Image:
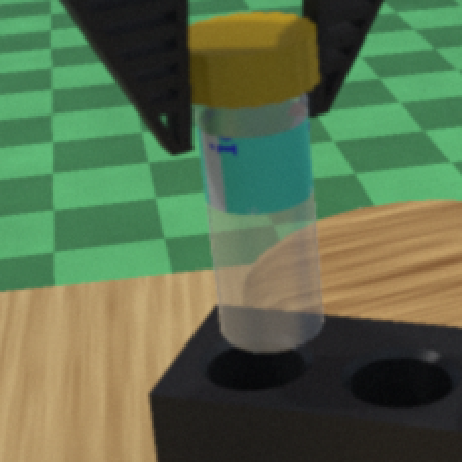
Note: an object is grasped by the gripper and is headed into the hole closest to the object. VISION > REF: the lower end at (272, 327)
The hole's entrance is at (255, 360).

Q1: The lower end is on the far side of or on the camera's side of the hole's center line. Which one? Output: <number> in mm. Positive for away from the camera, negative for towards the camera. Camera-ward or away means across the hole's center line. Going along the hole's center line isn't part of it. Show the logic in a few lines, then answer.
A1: Lower end at (272, 327), hole at (255, 360)
Gap along the axis ≈ 15.3 mm
Pushed straight in, it lands at (276, 380)
Its miss has a component of 21.8 px towards the camera
Scale that way ≈ 2.01 px/mm
Offset = 21.8 / 2.01 = 10.8 mm
Answer: -10.8
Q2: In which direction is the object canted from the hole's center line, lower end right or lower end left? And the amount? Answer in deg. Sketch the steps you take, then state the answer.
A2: Lower end at (272, 327)
50 mm back along its center line: (253, 137)
If it were straight, that would be at (259, 134)
The difference has a component of 5.5 px left
At about 4.41 px/mm, that's 5.5 / 4.41 = 1.2 mm
Its upper end leans asin(1.2 / 50) = 1° that way, so its lower end points right
Answer: 1° right
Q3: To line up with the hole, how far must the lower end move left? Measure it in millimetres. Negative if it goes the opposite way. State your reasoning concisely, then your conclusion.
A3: Lower end at (272, 327), hole at (255, 360)
Gap along the axis ≈ 15.3 mm
Pushed straight in, it lands at (276, 380)
Its miss has a component of 19.6 px right
Scale that way ≈ 3.93 px/mm
Offset = 19.6 / 3.93 = 5.0 mm
Answer: 5.0
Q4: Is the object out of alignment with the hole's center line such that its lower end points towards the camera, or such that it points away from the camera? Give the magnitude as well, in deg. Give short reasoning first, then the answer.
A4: Lower end at (272, 327)
50 mm back along its center line: (253, 137)
If it were straight, that would be at (259, 134)
The difference has a component of 2.3 px towards the camera
At about 1.49 px/mm, that's 2.3 / 1.49 = 1.5 mm
Its upper end leans asin(1.5 / 50) = 2° that way, so its lower end points away from the camera
Answer: 2° away
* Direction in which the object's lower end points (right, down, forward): [0.08, 0.88, 0.46]
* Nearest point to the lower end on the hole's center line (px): (251, 308)
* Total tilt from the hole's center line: 2°
